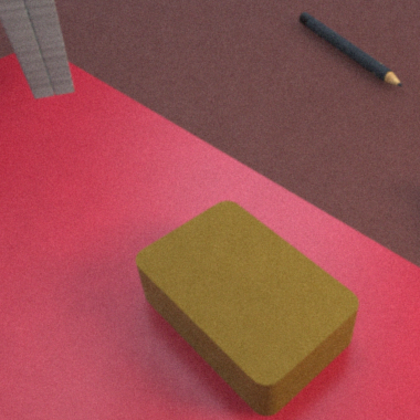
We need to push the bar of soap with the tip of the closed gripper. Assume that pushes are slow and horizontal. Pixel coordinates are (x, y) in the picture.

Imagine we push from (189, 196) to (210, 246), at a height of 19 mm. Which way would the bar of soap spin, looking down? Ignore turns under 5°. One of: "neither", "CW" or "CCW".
neither
